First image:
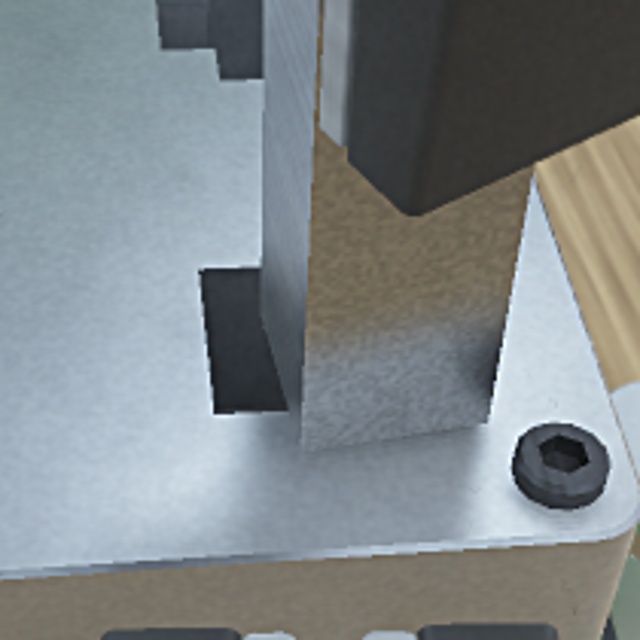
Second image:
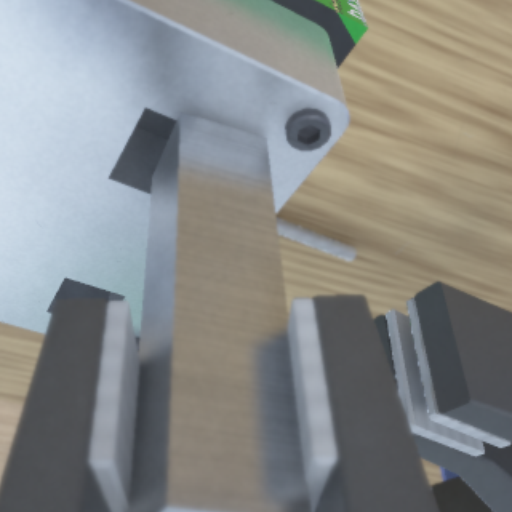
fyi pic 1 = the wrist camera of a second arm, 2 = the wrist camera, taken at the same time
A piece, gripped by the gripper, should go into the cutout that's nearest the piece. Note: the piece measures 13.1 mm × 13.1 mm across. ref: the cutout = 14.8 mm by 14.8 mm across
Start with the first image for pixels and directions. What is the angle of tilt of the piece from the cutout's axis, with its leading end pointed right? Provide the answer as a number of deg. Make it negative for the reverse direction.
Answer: 1
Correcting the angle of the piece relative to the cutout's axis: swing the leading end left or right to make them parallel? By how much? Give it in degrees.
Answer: 1° left
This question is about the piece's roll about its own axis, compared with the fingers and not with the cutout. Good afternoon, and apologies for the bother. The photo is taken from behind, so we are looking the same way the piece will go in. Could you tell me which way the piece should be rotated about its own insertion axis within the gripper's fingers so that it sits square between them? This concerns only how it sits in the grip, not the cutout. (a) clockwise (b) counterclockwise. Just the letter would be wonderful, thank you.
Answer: b
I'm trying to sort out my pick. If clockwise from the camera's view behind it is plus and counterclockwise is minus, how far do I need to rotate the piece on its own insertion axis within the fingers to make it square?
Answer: -22°
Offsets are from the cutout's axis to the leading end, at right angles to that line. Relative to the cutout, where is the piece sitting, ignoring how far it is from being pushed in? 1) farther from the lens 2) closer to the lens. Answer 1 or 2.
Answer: 2
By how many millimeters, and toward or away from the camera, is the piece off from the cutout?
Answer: 3 mm toward the camera.
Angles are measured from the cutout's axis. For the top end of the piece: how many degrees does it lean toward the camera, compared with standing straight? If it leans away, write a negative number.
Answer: +2°
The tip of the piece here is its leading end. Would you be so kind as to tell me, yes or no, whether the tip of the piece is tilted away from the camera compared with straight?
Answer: Yes
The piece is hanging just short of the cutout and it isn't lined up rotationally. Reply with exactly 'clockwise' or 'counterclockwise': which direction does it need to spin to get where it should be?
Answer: clockwise
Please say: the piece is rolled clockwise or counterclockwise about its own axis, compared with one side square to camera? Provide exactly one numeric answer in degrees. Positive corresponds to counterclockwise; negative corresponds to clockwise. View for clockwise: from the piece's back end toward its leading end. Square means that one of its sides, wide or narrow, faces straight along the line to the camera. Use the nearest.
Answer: 18
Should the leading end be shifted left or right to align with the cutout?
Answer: Left
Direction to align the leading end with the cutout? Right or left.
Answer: Left
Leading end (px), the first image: (371, 367)
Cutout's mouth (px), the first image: (309, 333)
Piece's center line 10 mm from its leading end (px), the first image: (380, 263)
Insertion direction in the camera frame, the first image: [-0.06, 0.68, 0.73]
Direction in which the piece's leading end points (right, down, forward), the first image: [-0.04, 0.65, 0.76]
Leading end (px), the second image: (207, 157)
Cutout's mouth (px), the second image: (171, 162)
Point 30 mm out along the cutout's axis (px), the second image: (157, 329)
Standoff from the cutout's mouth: 1 mm
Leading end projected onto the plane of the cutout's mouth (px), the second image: (207, 155)
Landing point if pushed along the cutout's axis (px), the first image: (370, 372)
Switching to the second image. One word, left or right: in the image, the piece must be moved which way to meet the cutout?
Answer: left
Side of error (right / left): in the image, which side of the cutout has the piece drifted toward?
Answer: Right
